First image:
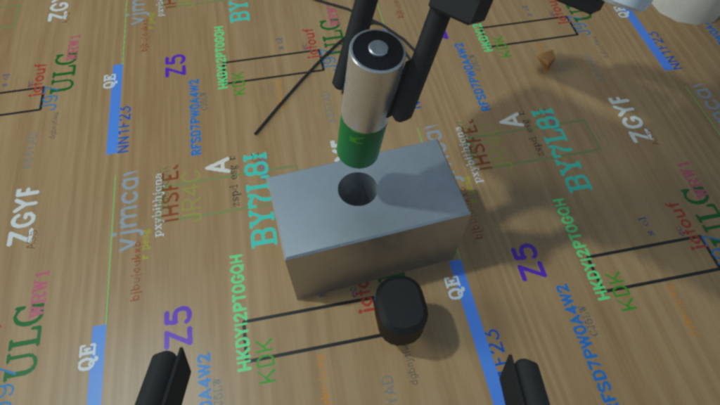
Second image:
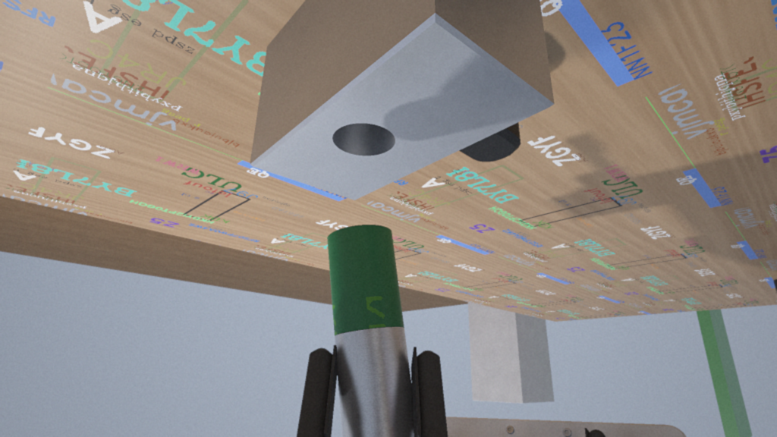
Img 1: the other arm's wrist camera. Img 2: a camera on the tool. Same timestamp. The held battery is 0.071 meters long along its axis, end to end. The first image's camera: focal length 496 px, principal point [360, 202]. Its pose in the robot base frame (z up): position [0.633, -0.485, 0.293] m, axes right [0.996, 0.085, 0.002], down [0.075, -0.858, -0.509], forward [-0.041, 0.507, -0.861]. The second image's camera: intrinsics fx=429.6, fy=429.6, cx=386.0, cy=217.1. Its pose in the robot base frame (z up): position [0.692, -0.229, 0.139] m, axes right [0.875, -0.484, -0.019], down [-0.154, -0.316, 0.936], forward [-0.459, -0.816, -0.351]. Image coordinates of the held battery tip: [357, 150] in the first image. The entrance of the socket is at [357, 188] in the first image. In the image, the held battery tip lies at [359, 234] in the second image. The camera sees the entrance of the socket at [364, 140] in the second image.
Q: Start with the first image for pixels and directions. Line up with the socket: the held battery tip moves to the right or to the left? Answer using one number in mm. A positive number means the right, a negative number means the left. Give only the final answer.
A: 0
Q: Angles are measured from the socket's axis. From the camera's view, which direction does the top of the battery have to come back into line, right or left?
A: Left
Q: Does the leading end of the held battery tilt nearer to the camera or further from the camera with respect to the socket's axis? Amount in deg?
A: further, 5°
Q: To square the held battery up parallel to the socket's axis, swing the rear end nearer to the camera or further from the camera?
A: further
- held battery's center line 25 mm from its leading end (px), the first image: [363, 121]
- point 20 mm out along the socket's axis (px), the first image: [357, 168]
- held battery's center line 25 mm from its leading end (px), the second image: [367, 312]
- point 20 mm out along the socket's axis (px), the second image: [361, 192]
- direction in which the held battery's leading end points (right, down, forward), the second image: [-0.12, -0.93, 0.34]
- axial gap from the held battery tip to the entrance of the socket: 35 mm
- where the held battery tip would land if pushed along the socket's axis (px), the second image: [363, 140]
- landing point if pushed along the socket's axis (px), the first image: [357, 188]
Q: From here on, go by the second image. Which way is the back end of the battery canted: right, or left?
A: It's canted right.
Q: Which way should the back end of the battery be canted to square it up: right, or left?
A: It should be canted left.
